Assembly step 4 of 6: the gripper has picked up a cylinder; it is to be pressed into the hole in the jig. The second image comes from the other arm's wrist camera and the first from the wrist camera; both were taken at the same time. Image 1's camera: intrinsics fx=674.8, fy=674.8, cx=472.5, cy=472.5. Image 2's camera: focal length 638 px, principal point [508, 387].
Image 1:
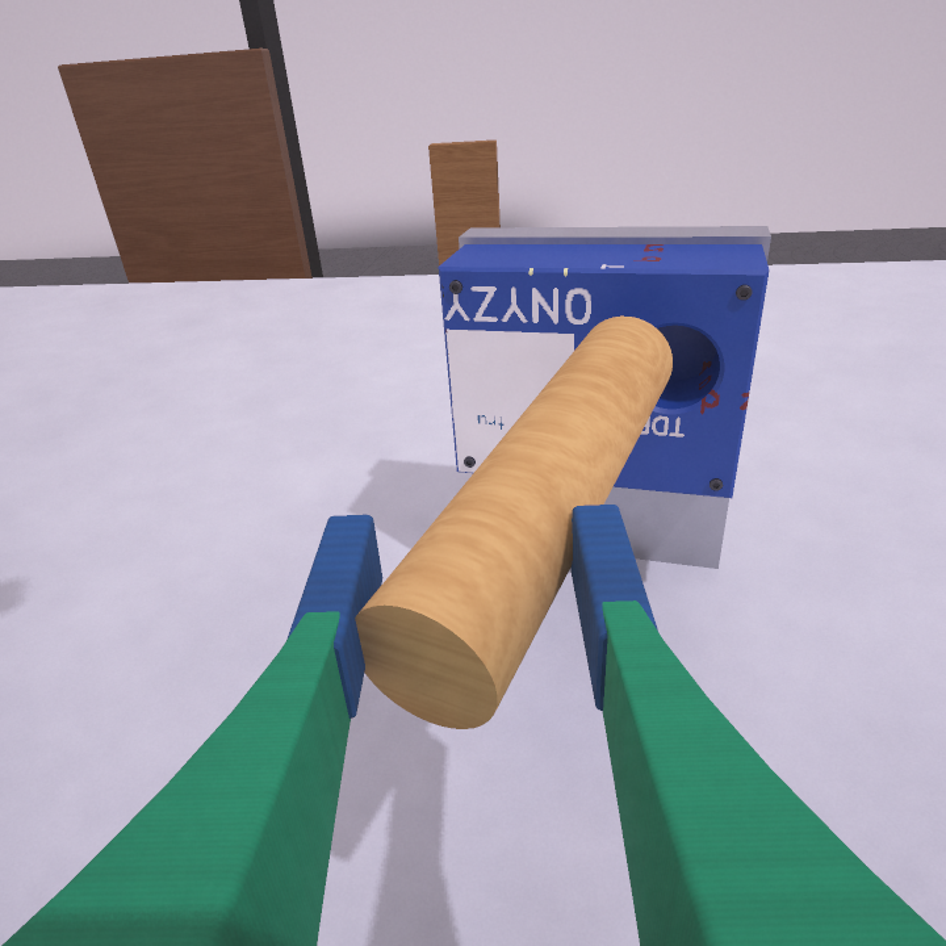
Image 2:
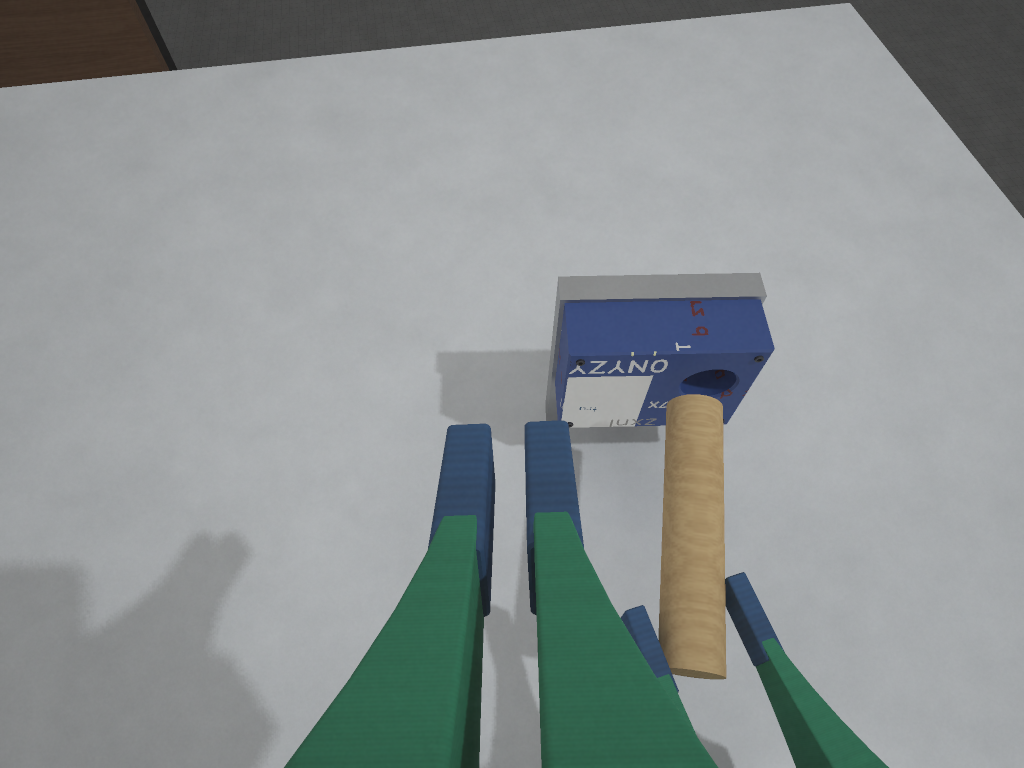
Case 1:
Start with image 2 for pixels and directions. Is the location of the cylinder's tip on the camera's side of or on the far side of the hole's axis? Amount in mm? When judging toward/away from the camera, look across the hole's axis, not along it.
Camera's side, 12.8 mm
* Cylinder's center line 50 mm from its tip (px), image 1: [562, 456]
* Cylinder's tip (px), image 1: [625, 360]
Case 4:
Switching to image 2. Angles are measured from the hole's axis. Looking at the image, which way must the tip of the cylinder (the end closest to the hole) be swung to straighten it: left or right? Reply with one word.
left
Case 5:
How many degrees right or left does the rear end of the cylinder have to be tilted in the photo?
10.0° right.
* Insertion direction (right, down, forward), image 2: [-0.02, -0.86, 0.51]
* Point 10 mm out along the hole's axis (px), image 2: [712, 403]
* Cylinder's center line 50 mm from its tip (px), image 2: [693, 514]
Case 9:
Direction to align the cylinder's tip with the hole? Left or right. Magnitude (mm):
Right, 8.2 mm
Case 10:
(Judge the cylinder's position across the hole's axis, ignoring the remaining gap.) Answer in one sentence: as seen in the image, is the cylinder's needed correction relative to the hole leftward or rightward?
Its needed correction is rightward.
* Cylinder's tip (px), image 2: [694, 407]
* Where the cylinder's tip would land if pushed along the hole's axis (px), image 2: [688, 375]
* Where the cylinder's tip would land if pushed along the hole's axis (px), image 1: [631, 338]
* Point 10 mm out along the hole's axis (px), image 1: [670, 384]
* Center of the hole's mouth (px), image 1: [672, 370]
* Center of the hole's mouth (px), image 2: [708, 385]
